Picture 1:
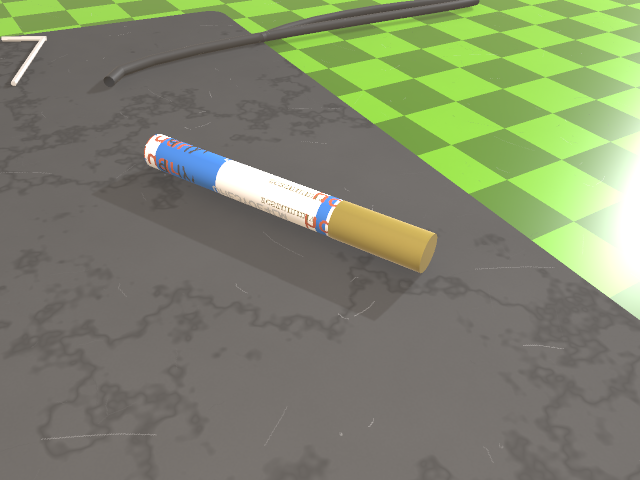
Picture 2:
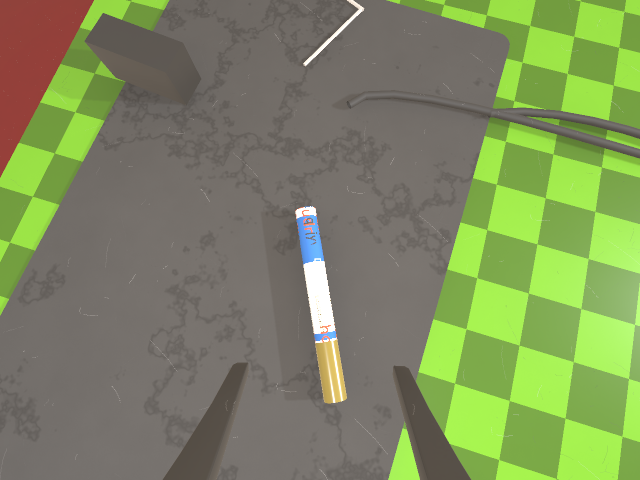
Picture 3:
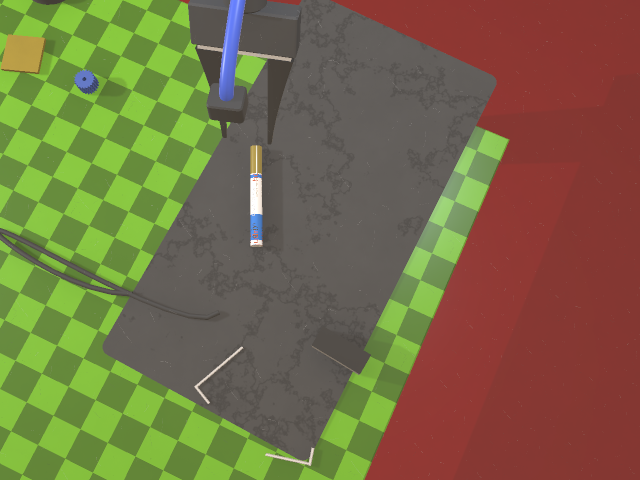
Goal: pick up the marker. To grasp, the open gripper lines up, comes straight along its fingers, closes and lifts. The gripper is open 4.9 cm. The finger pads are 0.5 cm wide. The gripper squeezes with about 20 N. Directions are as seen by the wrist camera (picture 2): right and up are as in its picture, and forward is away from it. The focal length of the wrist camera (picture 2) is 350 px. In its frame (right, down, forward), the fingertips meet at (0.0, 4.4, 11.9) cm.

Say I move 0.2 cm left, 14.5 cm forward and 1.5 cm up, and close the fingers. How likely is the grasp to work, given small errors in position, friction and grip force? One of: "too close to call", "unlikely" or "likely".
likely
